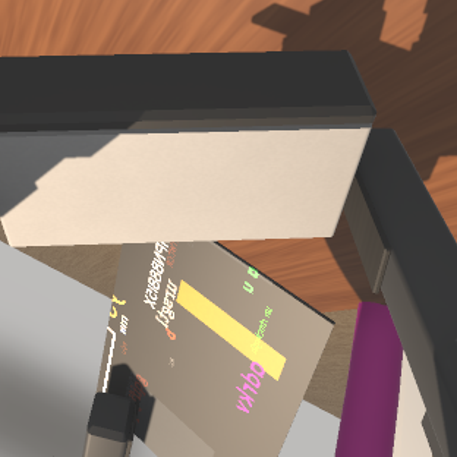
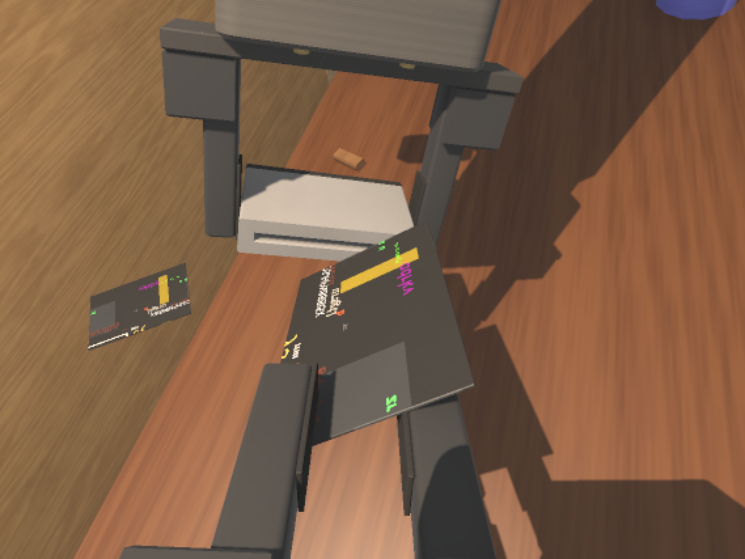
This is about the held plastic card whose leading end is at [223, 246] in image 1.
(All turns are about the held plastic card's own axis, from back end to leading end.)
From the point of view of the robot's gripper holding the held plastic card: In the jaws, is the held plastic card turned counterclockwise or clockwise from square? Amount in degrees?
Counterclockwise, 29.3°
